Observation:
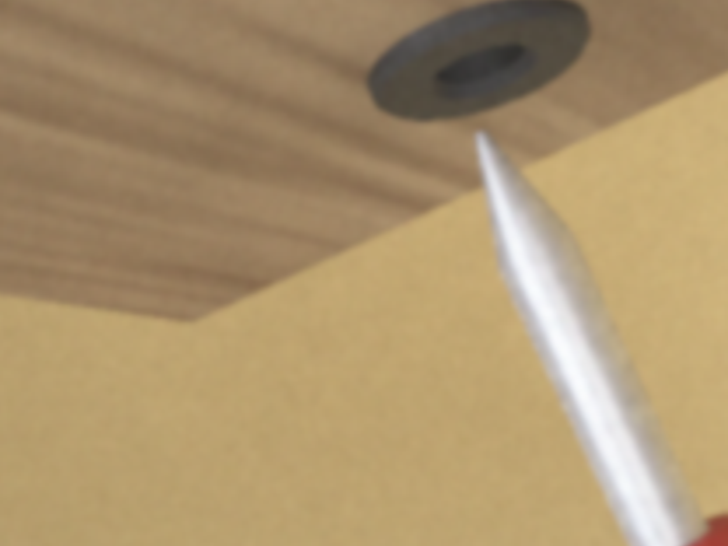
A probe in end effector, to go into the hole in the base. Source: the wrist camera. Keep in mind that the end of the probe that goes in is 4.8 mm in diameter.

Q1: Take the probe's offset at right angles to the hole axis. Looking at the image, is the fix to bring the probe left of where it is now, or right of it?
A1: The fix is to bring it right.
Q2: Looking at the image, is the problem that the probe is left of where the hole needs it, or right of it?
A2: It's left of it.
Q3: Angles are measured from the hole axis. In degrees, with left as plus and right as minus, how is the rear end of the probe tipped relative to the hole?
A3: -8°
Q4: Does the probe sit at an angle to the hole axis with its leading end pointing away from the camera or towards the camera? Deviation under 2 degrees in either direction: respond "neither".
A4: Towards
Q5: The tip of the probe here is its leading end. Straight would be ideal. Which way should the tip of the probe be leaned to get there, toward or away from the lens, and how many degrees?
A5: Away from the lens, 14°
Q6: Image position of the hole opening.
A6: (483, 72)
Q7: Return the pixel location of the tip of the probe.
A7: (480, 133)
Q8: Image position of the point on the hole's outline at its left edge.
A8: (439, 87)
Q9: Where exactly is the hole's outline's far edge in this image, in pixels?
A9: (488, 88)
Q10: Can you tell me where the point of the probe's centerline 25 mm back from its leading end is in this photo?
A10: (666, 532)
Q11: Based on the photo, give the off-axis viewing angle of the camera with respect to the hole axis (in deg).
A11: 70 degrees
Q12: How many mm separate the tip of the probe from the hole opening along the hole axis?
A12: 3.3 mm
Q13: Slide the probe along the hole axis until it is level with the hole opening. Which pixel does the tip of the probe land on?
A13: (463, 77)
